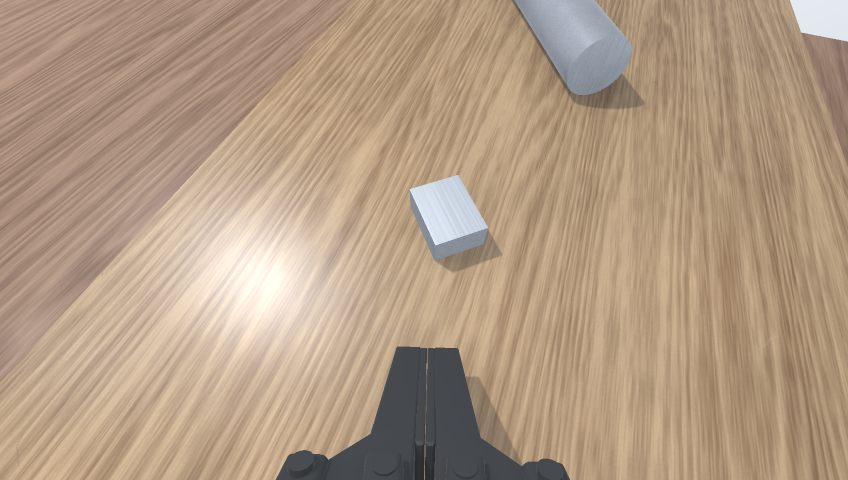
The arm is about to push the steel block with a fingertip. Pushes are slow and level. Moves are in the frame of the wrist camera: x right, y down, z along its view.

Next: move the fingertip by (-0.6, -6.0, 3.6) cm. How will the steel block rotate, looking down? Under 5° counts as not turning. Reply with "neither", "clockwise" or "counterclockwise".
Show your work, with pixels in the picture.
The push goes from (426, 370) to (411, 195).
In the picture, it goes mostly up.
The center of mass is at (446, 216).
The push's line passes left of the center of mass.
Pushing up, left of the center of mass, turns it clockwise.
Answer: clockwise

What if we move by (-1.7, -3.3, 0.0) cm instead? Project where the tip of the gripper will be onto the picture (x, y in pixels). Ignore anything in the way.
(373, 267)

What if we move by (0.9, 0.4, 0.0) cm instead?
(454, 382)

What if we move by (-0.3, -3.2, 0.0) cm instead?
(416, 270)

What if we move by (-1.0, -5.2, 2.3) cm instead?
(399, 211)
